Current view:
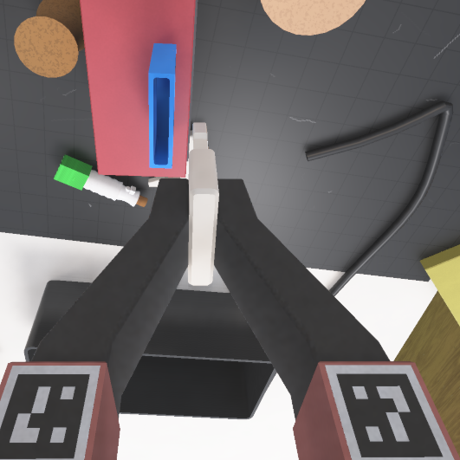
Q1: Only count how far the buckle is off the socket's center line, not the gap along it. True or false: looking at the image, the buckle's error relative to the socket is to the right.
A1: True

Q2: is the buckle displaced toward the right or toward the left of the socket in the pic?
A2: toward the right

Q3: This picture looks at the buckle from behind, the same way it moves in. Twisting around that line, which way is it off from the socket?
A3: Counterclockwise.

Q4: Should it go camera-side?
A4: Yes.

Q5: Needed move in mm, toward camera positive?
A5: 11.3 mm
